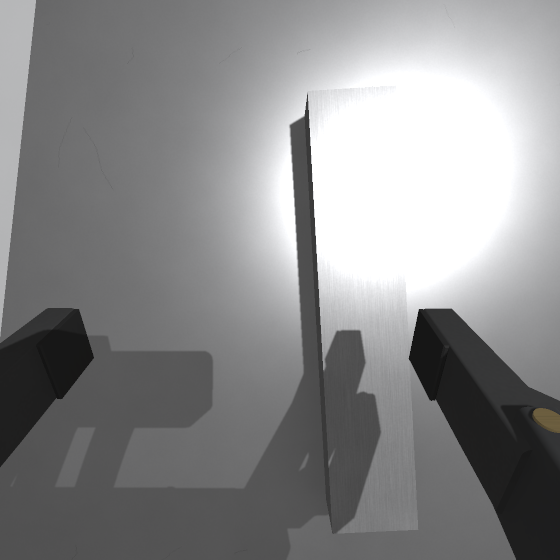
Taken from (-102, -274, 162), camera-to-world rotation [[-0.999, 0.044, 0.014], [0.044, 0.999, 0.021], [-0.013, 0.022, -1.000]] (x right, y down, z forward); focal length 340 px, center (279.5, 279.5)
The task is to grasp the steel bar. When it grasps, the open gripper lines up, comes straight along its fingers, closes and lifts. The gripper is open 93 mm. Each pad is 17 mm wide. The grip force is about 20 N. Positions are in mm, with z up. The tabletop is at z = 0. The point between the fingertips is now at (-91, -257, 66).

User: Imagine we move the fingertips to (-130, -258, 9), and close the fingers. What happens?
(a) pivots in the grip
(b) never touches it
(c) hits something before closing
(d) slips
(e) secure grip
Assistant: e
